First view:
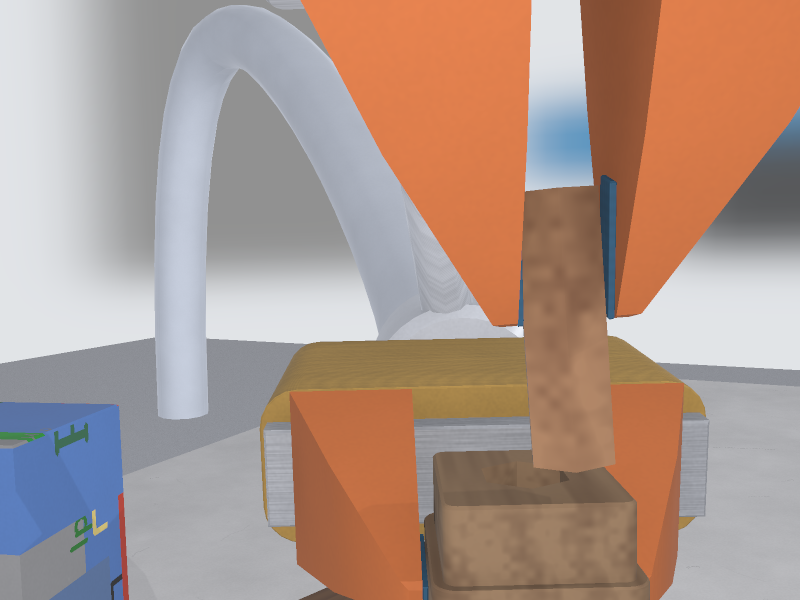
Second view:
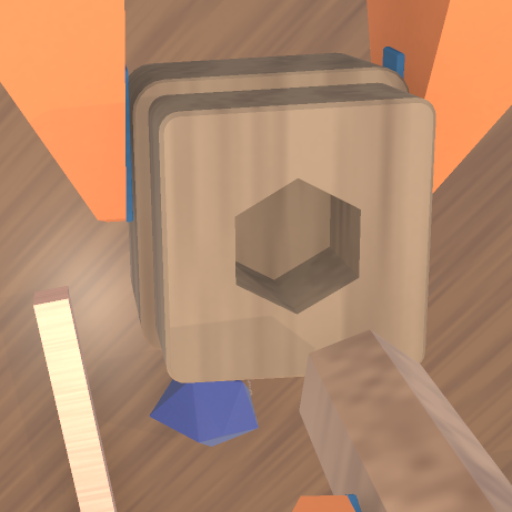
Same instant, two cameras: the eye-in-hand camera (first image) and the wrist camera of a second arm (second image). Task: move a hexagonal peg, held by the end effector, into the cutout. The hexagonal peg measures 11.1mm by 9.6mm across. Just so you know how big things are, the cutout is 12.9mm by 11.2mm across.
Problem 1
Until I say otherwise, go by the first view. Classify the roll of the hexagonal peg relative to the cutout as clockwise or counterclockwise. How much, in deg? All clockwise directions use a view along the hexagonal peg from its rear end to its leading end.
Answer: clockwise, 8°
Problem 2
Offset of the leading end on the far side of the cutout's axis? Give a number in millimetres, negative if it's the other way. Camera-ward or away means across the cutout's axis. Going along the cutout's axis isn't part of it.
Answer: -10.5
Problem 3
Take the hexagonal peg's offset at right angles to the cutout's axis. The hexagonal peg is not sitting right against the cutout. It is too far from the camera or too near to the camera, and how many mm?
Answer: Too near to the camera, by 10.5 mm.
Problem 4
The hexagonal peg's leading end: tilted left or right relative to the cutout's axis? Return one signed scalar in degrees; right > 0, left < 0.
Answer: 3
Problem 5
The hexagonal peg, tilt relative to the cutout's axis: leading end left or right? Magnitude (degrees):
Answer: right, 3°
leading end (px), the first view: (572, 459)
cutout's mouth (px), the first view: (524, 474)
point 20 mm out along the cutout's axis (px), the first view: (522, 330)
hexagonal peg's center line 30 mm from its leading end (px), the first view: (556, 215)
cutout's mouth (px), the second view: (297, 247)
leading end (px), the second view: (359, 388)
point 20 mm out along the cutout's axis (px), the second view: (375, 341)
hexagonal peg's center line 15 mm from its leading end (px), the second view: (416, 488)
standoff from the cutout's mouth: 5.2 mm
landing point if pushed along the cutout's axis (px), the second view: (340, 361)
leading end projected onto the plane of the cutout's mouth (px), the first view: (572, 500)
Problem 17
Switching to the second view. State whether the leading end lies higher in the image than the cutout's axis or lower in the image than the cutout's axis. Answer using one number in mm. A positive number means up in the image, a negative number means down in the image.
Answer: -11.2
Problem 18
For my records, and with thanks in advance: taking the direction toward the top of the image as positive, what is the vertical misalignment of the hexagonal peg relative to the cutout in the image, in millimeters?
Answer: -11.2 mm
